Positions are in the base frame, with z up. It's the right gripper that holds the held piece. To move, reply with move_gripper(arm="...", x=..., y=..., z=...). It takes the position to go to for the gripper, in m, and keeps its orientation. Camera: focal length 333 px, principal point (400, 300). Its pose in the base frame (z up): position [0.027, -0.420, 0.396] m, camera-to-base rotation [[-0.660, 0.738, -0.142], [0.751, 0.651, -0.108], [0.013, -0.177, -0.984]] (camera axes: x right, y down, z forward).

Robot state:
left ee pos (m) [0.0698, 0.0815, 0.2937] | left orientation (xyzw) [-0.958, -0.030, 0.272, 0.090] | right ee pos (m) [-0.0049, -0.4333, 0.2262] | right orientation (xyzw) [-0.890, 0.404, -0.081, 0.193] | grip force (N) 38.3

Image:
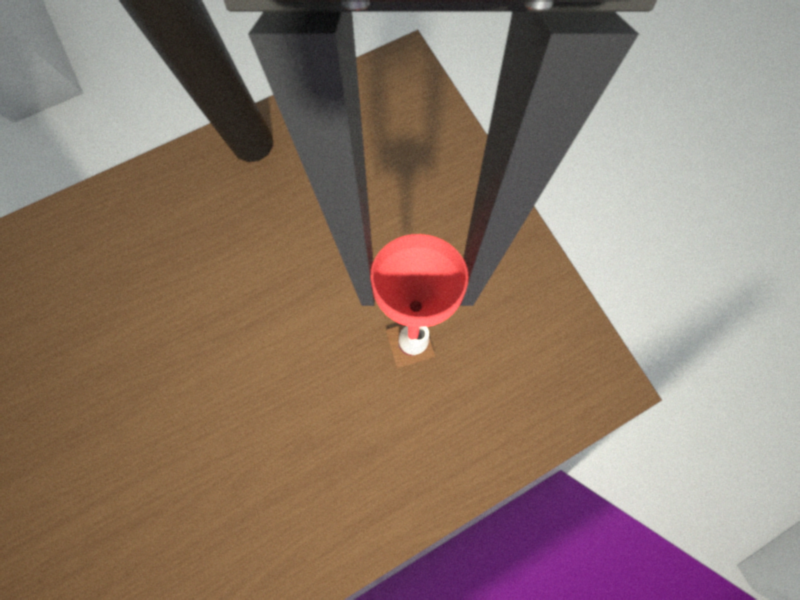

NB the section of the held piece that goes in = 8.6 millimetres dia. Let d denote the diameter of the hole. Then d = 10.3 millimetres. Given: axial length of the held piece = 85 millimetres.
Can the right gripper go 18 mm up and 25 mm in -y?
move_gripper(arm="right", x=-0.0049, y=-0.4583, z=0.2442)

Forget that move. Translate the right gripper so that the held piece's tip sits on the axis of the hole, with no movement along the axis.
move_gripper(arm="right", x=-0.0111, y=-0.4309, z=0.2262)
